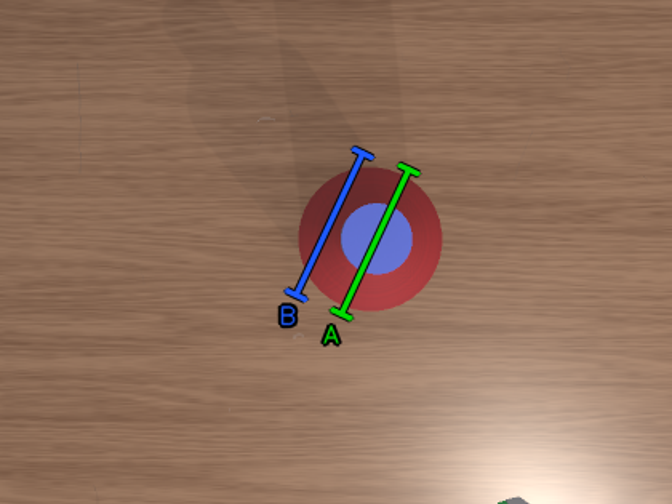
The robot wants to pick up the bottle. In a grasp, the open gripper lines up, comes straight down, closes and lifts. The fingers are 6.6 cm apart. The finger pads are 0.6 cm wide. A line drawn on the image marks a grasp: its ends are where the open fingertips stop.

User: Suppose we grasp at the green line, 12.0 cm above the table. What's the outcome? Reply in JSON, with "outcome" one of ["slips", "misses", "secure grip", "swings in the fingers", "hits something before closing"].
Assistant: {"outcome": "secure grip"}
